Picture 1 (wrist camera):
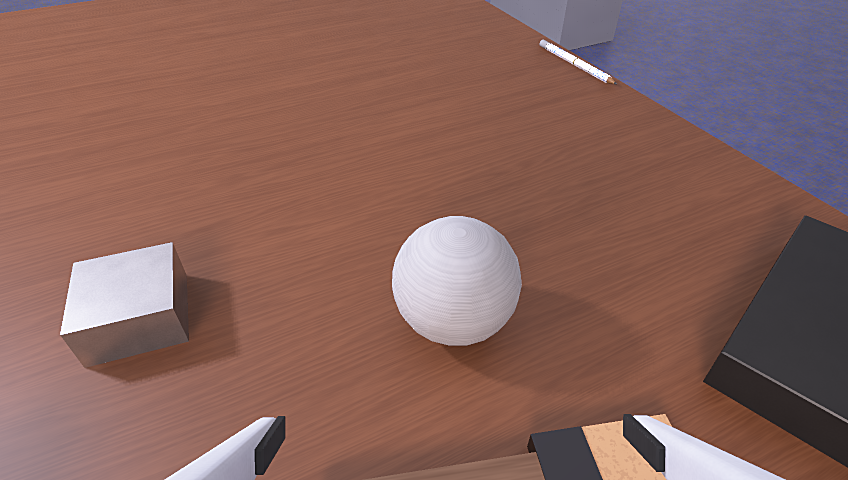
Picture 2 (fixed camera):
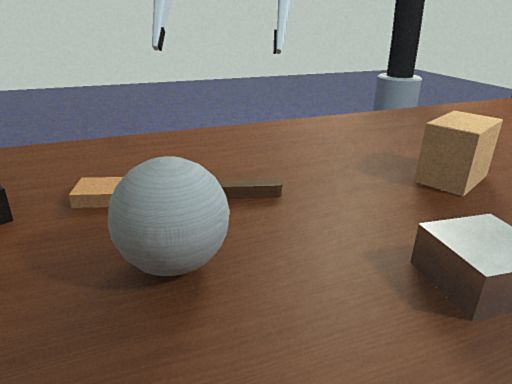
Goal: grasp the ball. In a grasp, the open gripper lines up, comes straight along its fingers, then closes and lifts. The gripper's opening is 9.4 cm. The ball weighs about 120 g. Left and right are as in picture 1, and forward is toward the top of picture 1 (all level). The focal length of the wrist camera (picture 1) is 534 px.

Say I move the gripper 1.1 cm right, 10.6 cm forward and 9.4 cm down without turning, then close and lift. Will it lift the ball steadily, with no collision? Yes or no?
No

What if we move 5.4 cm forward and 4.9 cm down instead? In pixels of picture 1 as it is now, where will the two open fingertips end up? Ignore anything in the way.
(330, 364) and (556, 363)

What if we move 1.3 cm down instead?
(293, 448) and (611, 446)

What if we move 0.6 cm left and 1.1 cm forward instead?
(272, 390) and (591, 388)

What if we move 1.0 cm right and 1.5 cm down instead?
(328, 451) and (643, 449)
